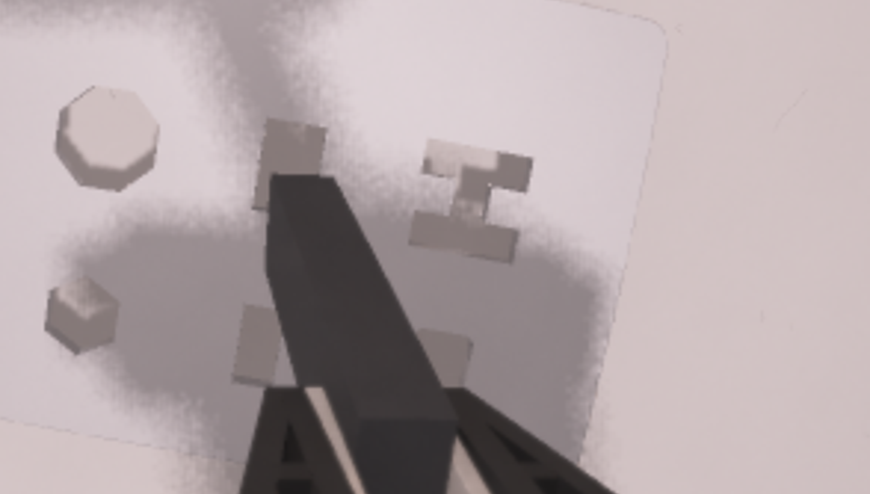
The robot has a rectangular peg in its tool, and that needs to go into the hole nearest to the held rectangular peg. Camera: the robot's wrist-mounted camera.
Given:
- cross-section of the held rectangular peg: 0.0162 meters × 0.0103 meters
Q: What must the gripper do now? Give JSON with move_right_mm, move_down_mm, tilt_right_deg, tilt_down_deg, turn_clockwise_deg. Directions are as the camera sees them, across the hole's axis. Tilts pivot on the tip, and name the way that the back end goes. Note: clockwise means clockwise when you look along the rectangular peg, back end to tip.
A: {"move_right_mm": -1.9, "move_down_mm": -6.6, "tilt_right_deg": -8, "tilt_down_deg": -11, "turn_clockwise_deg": 6}
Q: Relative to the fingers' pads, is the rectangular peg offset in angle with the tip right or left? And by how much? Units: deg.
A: Right, 1 deg
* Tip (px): [298, 222]
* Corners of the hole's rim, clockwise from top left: [266, 117], [327, 127], [311, 220], [251, 209]
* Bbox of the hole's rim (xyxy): [251, 117, 327, 220]
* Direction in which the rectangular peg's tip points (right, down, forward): [-0.01, -0.42, 0.91]
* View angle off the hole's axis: 6 deg
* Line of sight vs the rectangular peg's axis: 20 deg
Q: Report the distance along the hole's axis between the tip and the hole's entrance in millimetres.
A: Can't tell exactly when looking along the axis: probably 18 to 42 mm. A side view would help.
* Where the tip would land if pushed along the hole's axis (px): [299, 205]
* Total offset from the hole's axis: 7 mm
